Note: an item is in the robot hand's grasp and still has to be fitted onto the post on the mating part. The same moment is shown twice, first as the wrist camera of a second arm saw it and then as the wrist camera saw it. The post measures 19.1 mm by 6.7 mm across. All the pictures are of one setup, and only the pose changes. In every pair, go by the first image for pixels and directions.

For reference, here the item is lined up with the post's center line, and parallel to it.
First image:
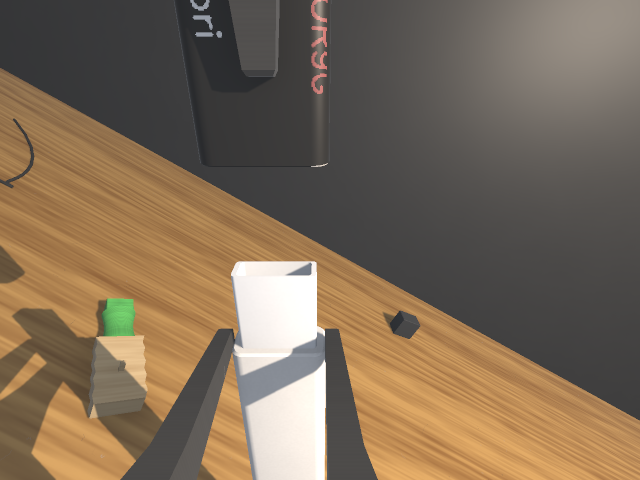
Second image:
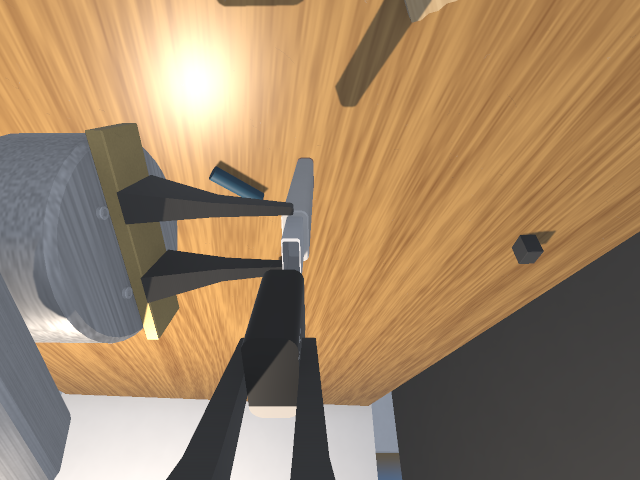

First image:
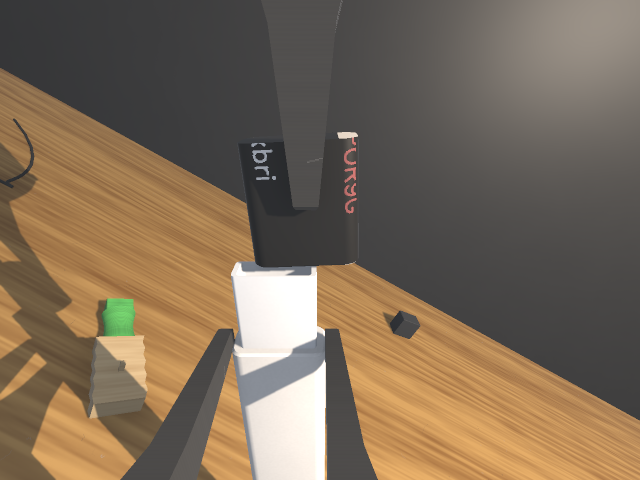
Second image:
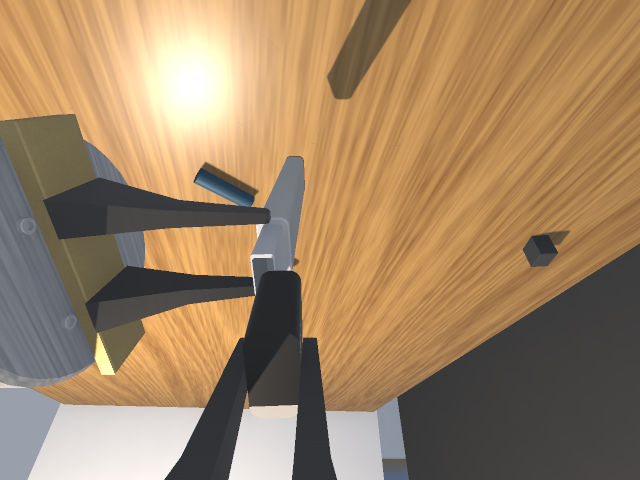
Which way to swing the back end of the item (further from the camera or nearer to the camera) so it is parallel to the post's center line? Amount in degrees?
nearer, 3°
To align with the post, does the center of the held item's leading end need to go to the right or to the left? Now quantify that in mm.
left, 7.8 mm
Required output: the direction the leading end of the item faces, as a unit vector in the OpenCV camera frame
[0.05, 0.91, 0.40]
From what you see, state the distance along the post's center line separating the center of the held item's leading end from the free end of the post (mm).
1.1 mm

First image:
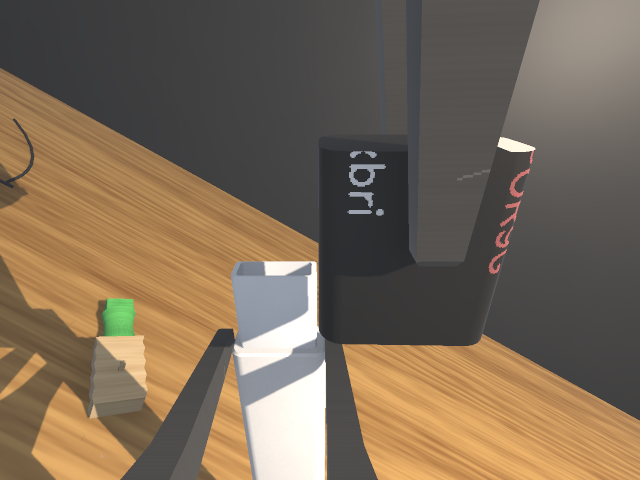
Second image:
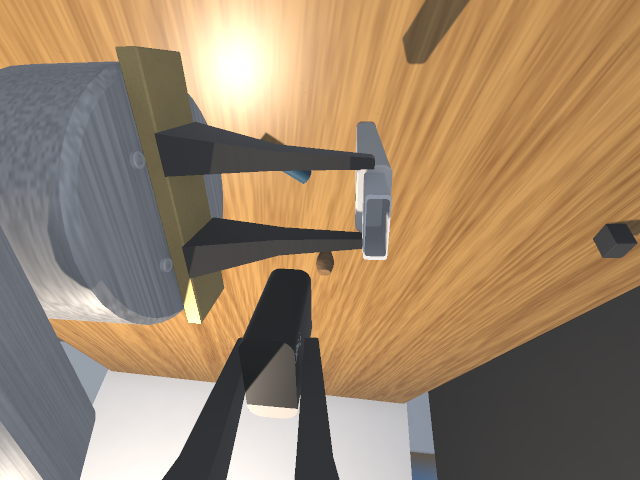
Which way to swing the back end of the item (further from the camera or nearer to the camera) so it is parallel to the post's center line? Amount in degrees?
0°
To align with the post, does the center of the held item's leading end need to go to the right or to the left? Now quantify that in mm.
left, 22.6 mm
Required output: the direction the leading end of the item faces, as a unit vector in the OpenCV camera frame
[0.00, 0.90, 0.44]
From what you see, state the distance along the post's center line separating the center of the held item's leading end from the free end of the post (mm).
5.0 mm

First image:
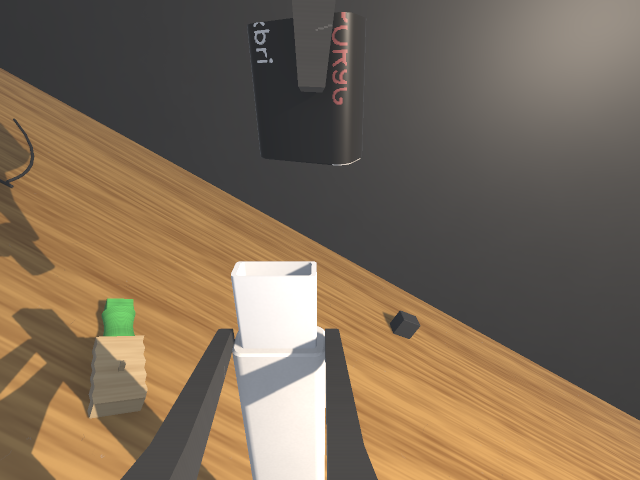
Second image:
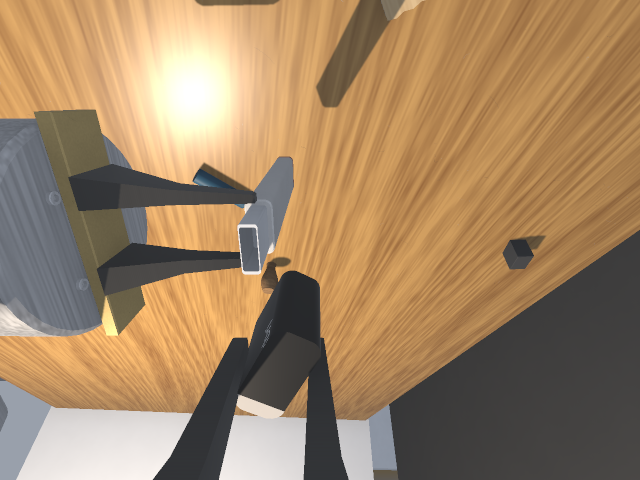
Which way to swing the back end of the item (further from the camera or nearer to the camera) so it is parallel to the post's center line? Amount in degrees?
nearer, 1°
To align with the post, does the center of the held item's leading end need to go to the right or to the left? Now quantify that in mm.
left, 9.2 mm
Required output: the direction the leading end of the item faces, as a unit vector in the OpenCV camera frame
[0.03, 0.90, 0.43]
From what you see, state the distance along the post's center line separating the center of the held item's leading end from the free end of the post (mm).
22.2 mm

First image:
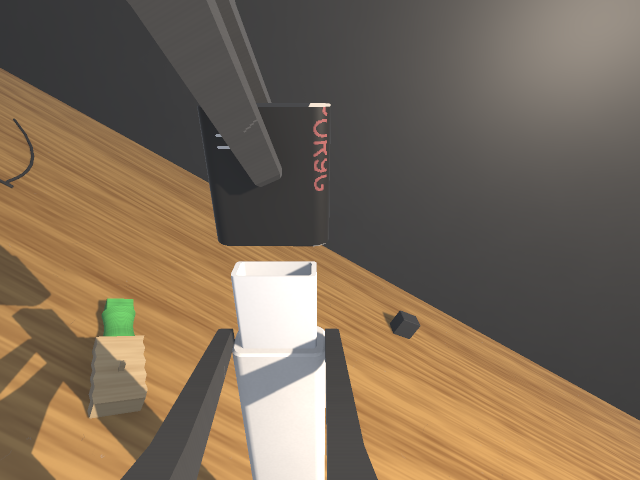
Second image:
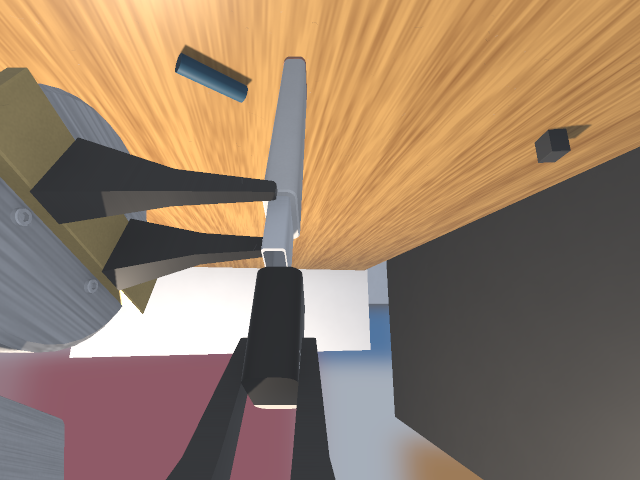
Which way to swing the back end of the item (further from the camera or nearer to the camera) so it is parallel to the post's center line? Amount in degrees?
0°
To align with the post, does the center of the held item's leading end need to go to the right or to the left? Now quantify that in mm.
left, 0.6 mm
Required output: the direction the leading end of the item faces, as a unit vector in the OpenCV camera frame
[0.00, 0.90, 0.44]
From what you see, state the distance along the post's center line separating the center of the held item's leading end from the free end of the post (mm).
7.5 mm

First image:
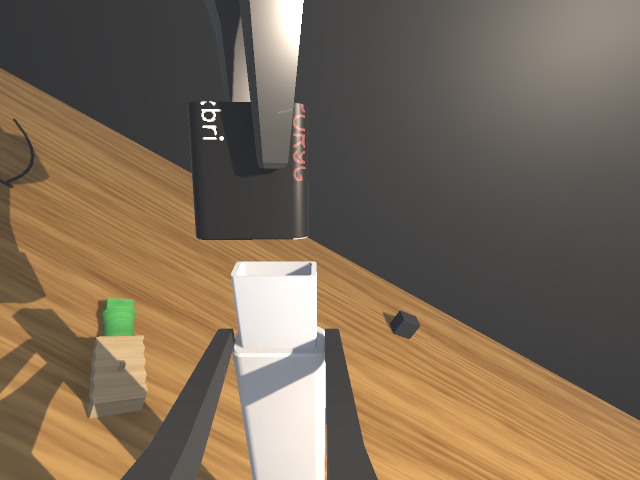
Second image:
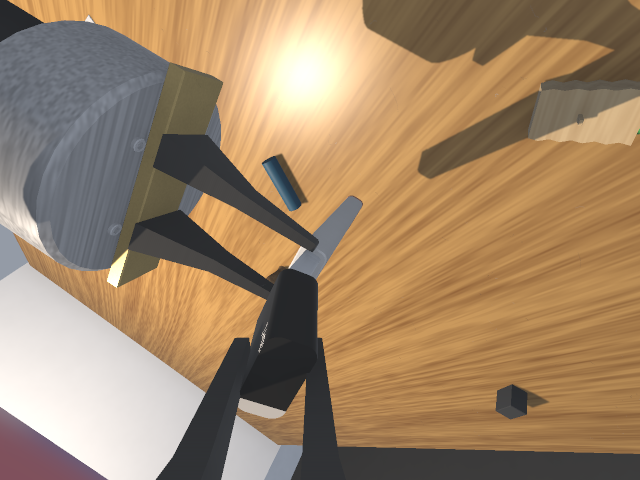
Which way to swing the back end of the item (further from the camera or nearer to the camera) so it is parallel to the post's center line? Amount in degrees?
nearer, 16°
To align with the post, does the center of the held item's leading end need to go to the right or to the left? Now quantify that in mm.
right, 3.9 mm
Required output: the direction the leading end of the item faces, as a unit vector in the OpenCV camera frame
[0.00, 0.98, 0.17]
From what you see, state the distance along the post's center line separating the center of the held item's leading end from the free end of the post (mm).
7.3 mm
